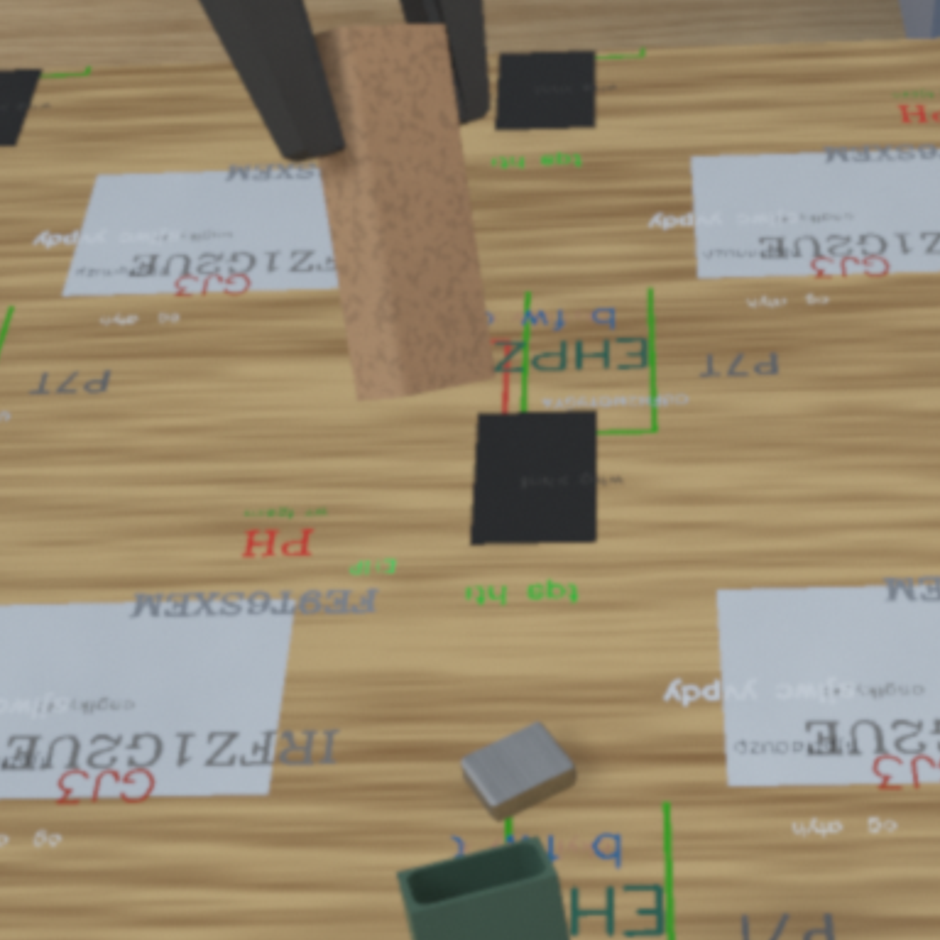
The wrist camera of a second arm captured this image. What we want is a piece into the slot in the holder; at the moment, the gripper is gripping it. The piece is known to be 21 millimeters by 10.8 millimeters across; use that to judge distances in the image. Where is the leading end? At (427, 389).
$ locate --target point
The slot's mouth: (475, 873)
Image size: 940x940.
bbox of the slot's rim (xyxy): [404, 840, 549, 907]
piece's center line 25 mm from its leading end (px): (401, 217)
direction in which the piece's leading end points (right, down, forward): [0.14, 0.96, 0.24]
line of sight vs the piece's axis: 86°
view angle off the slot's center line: 61°
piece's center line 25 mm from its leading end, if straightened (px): (394, 220)
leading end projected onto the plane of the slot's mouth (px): (517, 854)
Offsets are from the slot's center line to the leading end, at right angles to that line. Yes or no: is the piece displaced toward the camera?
No
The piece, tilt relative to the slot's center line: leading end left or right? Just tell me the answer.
left
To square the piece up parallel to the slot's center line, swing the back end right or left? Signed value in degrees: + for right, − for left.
-2
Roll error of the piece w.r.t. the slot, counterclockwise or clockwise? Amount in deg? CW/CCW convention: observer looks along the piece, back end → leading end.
35° counterclockwise
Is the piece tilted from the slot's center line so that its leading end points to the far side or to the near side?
near side
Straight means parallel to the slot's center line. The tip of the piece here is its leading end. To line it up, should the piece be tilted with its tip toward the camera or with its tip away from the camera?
Tilt it 11° with its tip away from the camera.
